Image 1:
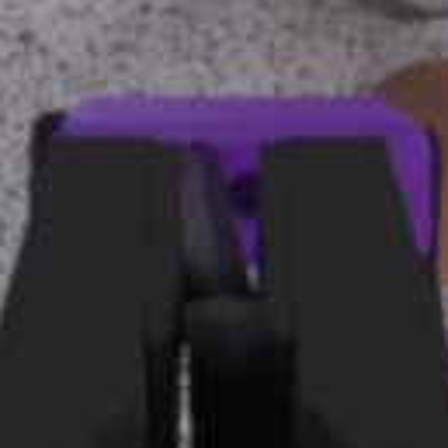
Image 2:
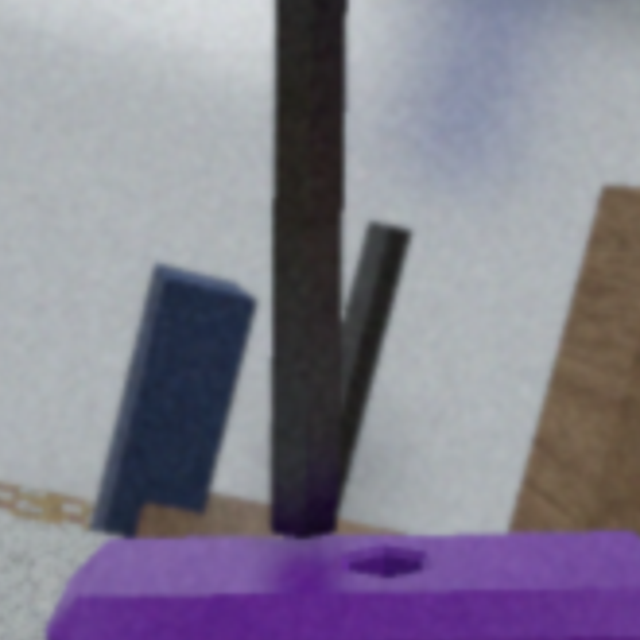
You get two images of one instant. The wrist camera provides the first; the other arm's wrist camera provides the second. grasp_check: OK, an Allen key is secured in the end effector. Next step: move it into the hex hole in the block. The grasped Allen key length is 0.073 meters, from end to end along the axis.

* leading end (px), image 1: (196, 162)
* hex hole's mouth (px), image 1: (247, 196)
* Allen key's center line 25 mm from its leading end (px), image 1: (203, 206)
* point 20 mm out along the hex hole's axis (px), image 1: (255, 231)
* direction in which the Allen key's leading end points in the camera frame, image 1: [-0.04, 0.00, 1.00]
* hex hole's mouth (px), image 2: (385, 561)
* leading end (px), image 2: (303, 528)
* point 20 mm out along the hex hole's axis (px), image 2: (385, 281)
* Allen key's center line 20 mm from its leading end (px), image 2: (306, 258)
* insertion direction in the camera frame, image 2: [0.00, 0.98, 0.19]
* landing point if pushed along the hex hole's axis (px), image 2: (303, 544)
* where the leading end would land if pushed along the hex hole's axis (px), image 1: (196, 160)
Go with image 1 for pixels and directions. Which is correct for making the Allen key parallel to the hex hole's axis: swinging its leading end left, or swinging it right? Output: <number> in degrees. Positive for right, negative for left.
1
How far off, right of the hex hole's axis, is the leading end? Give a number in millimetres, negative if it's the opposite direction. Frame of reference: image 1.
-6
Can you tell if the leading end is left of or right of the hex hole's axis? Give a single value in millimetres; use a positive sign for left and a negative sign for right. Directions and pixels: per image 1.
6
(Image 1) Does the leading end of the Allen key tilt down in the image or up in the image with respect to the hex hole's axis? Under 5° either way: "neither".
neither
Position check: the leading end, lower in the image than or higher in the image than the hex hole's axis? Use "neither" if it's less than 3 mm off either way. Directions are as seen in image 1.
higher
